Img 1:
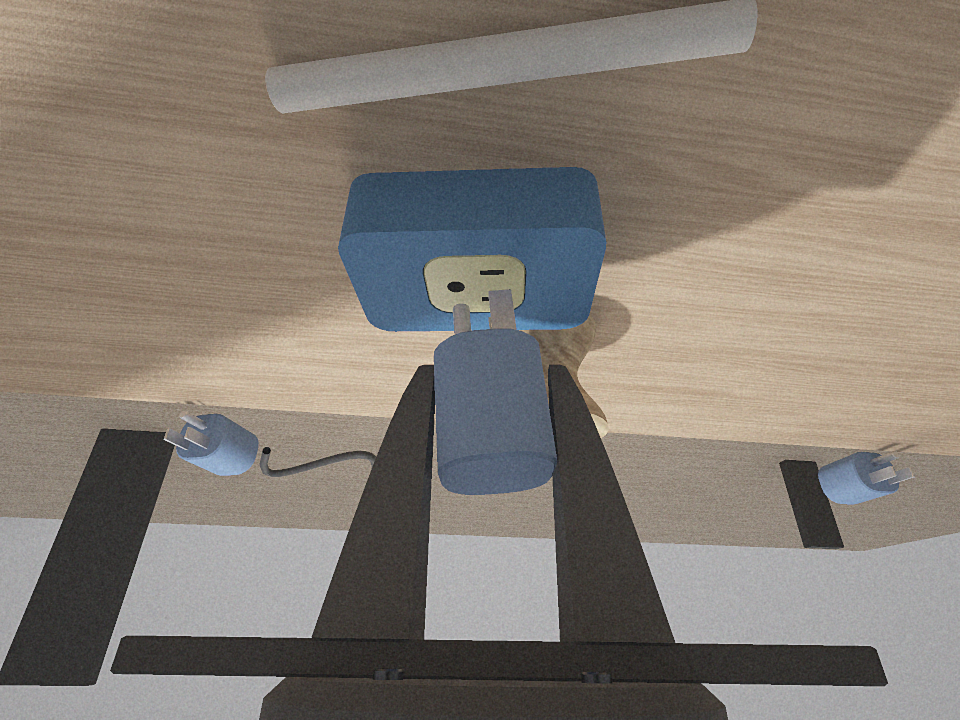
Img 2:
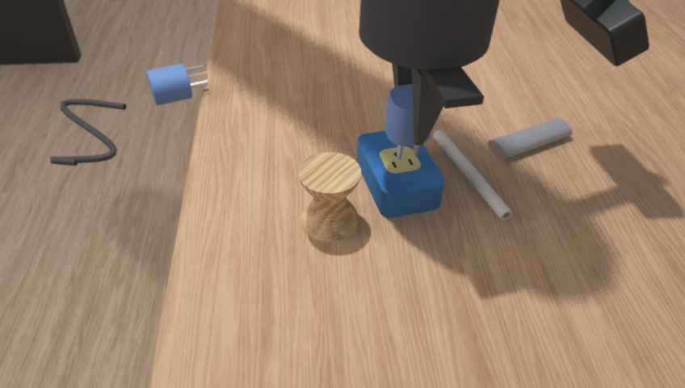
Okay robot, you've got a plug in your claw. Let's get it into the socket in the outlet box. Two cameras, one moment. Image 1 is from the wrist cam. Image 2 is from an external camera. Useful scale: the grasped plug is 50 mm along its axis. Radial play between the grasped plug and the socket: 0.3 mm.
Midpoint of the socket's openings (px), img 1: [475, 286]
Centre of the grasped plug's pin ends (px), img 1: [481, 305]
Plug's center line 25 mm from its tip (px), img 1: [488, 383]
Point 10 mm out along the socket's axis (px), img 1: [474, 314]
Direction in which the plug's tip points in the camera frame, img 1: [-0.08, -0.87, 0.49]
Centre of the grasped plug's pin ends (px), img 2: [404, 151]
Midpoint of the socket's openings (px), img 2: [400, 159]
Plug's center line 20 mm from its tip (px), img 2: [407, 130]
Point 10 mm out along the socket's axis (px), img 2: [401, 148]
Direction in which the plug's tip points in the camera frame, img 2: [-0.03, 0.68, 0.74]
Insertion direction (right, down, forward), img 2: [-0.01, 0.74, 0.68]
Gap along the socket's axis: 8.7 mm
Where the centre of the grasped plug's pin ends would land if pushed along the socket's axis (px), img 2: [403, 160]
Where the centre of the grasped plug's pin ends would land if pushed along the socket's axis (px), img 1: [481, 281]
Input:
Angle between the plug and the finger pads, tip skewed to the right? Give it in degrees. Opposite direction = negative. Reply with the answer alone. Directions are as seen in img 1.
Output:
-5
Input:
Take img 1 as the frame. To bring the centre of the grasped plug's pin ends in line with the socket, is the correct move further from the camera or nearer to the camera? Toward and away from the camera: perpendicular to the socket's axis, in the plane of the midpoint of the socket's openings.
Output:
Further
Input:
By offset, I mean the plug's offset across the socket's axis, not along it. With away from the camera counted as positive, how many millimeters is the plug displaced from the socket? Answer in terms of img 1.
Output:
-2.3 mm
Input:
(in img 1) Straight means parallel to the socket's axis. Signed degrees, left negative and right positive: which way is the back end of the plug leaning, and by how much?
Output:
+5°
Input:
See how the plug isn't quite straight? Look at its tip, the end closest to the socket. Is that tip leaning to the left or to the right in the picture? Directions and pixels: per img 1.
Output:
Left
